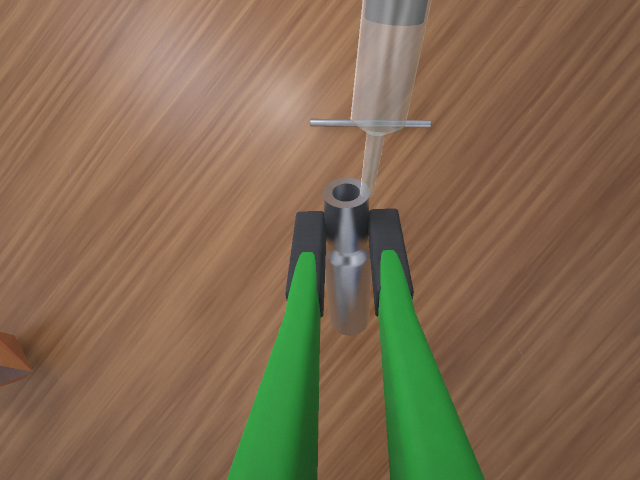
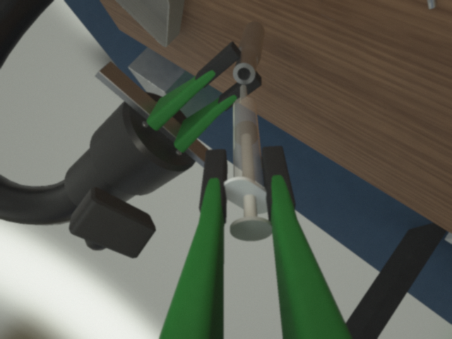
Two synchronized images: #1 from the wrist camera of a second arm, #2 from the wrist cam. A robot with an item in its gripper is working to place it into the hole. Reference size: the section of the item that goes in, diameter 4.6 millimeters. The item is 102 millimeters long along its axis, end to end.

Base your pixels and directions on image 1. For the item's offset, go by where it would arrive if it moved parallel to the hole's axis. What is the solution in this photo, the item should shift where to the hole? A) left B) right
A
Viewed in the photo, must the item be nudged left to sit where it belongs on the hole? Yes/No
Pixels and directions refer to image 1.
Yes
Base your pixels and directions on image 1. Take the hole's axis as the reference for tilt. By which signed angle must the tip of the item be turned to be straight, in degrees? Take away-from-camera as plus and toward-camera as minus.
+5.7°
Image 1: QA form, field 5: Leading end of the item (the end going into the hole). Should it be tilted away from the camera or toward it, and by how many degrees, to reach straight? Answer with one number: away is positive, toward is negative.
5.7°
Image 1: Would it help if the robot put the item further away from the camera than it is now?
Yes
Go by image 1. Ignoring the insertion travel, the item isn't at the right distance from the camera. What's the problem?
It's too close to the camera.
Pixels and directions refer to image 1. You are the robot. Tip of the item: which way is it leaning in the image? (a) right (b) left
b
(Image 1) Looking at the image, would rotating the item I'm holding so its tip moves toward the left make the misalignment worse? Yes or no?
Yes
